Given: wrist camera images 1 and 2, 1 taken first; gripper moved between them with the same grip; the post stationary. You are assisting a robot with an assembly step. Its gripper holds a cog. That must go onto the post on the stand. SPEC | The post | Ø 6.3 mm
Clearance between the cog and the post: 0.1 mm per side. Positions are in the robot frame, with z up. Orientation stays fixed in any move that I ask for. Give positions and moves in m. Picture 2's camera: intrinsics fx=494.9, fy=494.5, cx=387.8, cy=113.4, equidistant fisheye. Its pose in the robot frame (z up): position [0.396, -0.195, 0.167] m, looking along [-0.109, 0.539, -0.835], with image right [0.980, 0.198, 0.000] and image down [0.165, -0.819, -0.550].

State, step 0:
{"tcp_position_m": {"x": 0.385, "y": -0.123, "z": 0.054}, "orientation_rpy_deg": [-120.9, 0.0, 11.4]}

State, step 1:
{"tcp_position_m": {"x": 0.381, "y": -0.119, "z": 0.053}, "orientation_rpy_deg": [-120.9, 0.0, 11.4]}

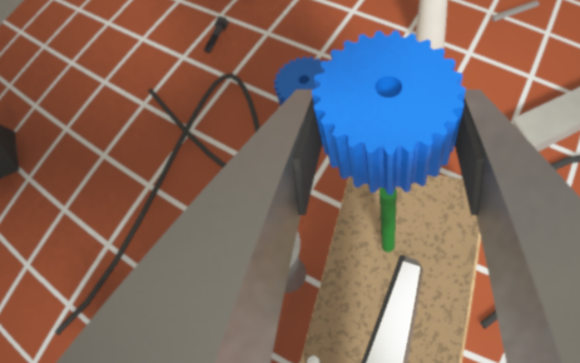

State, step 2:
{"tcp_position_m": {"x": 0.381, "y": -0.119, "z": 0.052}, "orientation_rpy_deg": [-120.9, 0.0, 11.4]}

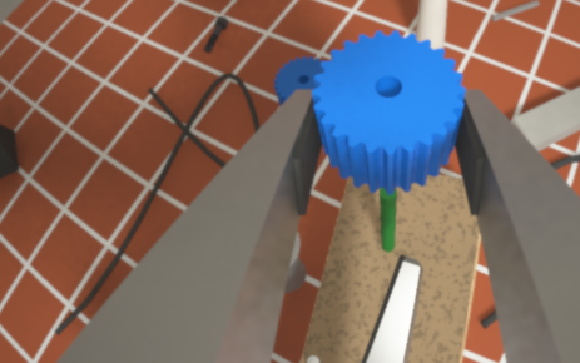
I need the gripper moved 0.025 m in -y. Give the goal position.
{"x": 0.381, "y": -0.144, "z": 0.052}

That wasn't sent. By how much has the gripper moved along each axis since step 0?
{"x": -0.004, "y": 0.004, "z": -0.002}
